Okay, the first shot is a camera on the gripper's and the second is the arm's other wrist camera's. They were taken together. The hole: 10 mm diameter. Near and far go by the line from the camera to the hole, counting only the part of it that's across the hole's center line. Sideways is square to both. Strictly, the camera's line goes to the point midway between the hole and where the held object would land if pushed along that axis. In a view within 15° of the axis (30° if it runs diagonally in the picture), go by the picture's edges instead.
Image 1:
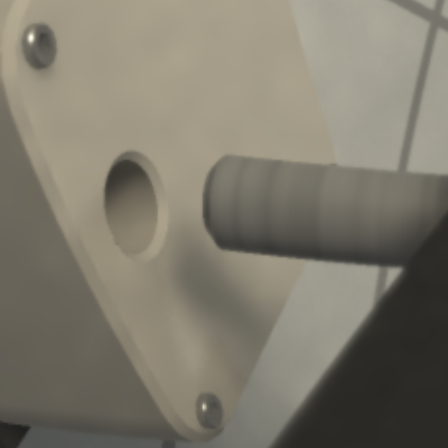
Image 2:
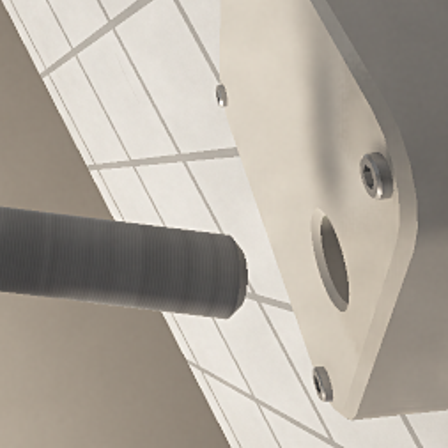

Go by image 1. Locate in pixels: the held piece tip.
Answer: (213, 200)
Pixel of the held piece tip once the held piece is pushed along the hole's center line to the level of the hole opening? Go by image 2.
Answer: (330, 266)
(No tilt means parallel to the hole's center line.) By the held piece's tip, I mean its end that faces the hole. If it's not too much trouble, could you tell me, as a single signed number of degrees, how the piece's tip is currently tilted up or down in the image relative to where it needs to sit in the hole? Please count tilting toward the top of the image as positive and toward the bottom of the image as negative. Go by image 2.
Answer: -13°
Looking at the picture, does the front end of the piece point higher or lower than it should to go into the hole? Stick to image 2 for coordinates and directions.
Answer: lower
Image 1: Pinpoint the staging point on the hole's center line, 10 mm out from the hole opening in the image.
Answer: (210, 201)
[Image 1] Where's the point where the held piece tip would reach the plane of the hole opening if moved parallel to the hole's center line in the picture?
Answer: (133, 205)
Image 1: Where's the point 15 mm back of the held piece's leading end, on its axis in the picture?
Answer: (352, 215)
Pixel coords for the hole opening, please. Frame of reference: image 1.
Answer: (137, 206)
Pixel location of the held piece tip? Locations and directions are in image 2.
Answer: (237, 277)
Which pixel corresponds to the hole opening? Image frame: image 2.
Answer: (328, 258)
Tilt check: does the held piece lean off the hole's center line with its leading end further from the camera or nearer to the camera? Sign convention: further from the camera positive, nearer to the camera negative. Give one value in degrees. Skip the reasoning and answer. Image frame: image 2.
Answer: +10
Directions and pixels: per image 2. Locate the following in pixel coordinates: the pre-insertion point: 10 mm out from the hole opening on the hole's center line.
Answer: (244, 269)
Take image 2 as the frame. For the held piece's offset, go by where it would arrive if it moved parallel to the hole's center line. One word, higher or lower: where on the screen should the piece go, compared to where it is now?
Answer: higher
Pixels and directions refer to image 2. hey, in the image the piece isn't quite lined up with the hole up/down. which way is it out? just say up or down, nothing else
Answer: down
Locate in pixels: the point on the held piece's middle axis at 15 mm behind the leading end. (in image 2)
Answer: (114, 262)
